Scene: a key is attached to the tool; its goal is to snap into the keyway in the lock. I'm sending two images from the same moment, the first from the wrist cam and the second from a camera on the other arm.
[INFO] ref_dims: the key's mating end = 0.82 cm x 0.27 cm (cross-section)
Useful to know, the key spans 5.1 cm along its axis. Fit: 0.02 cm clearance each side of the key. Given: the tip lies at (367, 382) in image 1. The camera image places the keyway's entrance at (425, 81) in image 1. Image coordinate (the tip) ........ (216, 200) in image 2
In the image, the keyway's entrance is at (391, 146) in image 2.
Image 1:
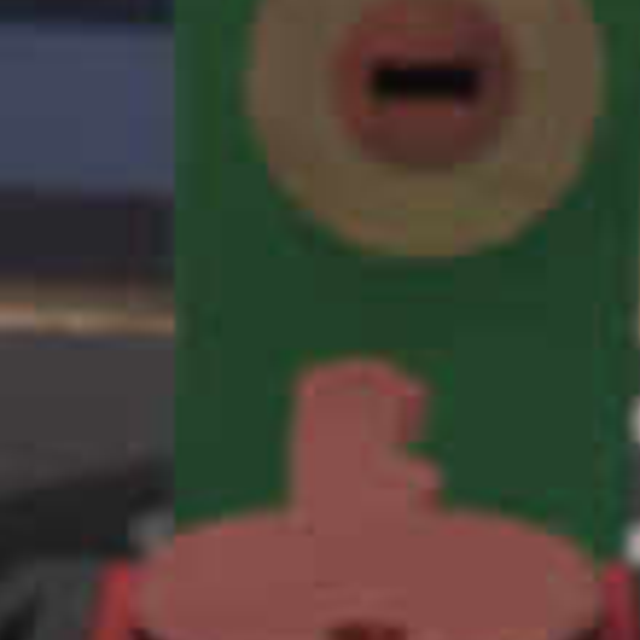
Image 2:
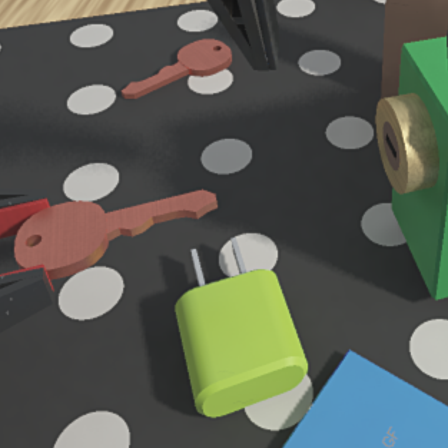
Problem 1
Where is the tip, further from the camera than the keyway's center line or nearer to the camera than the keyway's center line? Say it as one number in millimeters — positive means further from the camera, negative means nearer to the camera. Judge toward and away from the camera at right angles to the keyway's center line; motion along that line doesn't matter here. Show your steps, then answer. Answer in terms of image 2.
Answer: Tip at (216, 200), keyway at (391, 146)
Gap along the axis ≈ 49.4 mm
Pushed straight in, it lands at (385, 164)
Its miss has a component of 9.4 px further from the camera
Scale that way ≈ 0.92 px/mm
Offset = 9.4 / 0.92 = 10.2 mm
Answer: 10.2
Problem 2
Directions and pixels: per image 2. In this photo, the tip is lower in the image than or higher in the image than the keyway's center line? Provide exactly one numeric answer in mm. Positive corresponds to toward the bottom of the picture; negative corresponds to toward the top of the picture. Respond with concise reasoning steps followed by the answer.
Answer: Tip at (216, 200), keyway at (391, 146)
Gap along the axis ≈ 49.4 mm
Pushed straight in, it lands at (385, 164)
Its miss has a component of 16.7 px toward the bottom of the picture
Scale that way ≈ 3.51 px/mm
Offset = 16.7 / 3.51 = 4.8 mm
Answer: 4.8
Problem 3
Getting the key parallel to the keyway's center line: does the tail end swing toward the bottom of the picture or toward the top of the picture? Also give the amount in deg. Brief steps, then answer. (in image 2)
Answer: Tip at (216, 200)
50 mm back along its center line: (21, 248)
If it were straight, that would be at (20, 243)
The difference has a component of 6.1 px toward the bottom of the picture
At about 3.96 px/mm, that's 6.1 / 3.96 = 1.5 mm
Its tail end leans asin(1.5 / 50) = 2° that way, so its tip points toward the top of the picture
Answer: Up, 2 degrees
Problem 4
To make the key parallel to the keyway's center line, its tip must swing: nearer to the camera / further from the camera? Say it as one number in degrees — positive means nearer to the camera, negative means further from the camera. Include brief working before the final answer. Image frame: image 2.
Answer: If it were straight, the key would be seen about 88° from end-on
It's seen about 89° from end-on
Its tail end leans 89 - 88 = 1° further from the camera, so its tip points nearer to the camera
Answer: -1
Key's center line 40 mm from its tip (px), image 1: (367, 621)
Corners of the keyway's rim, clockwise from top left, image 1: (369, 59), (482, 62), (480, 103), (368, 100)
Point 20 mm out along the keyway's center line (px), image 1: (428, 126)
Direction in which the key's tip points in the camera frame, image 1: [0.00, -0.40, 0.92]
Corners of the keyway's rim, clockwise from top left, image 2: (386, 132), (396, 152), (396, 160), (386, 140)
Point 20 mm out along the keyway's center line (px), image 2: (322, 160)
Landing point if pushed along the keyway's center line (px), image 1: (372, 218)
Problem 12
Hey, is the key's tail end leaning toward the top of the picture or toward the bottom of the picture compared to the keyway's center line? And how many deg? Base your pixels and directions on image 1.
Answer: Down, 2 degrees
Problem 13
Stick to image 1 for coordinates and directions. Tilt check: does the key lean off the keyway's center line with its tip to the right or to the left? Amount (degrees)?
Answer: 0 degrees
